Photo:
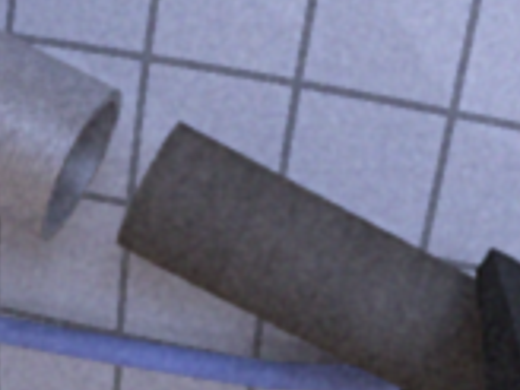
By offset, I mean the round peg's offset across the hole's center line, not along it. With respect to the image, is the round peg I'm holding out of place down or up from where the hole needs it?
up
